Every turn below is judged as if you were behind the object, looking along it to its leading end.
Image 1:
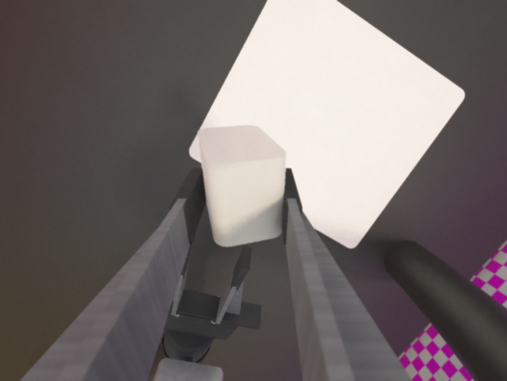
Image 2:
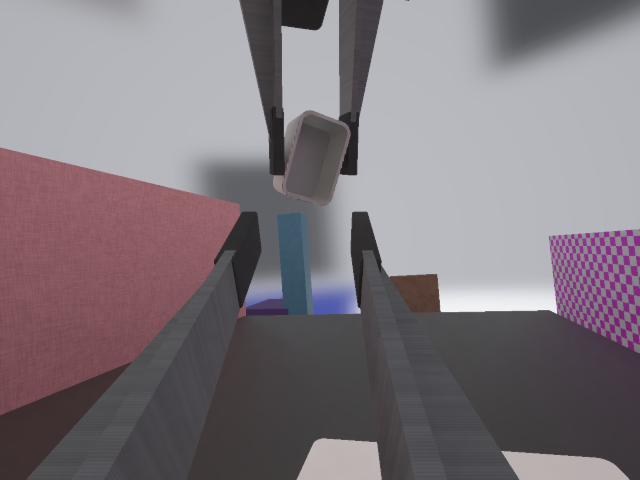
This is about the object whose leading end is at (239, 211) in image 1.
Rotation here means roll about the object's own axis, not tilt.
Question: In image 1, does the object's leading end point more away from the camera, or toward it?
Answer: away
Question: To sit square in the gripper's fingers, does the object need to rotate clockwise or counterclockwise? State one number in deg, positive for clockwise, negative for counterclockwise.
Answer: 16
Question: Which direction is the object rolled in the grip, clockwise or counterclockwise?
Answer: counterclockwise
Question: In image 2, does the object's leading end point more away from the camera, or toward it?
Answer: toward
